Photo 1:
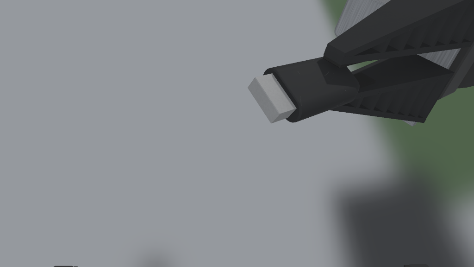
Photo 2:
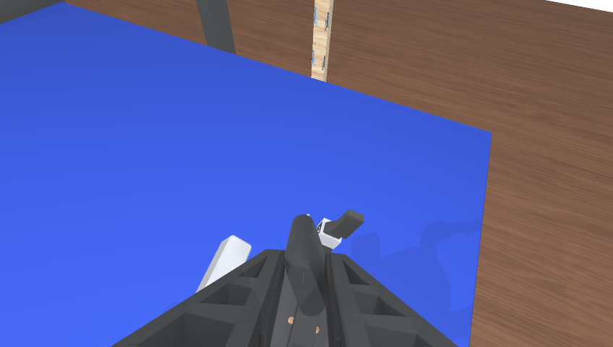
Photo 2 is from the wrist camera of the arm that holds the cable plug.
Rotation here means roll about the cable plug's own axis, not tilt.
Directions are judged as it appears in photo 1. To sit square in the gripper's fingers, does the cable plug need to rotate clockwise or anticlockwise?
anticlockwise
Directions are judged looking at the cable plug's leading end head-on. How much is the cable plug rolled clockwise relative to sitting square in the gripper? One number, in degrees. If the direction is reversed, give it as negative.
+23
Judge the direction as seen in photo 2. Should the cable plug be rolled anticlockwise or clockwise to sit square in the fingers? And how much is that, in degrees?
clockwise, 23°
